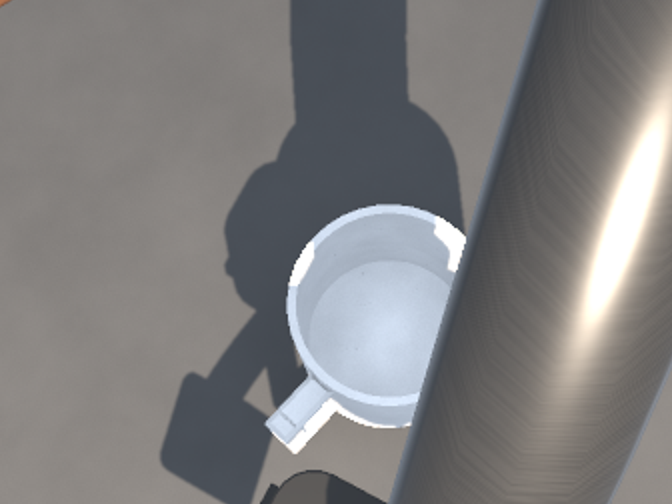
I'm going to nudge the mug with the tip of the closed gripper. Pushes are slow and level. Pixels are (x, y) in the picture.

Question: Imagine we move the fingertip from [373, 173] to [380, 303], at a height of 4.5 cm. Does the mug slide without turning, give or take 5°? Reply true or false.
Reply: true
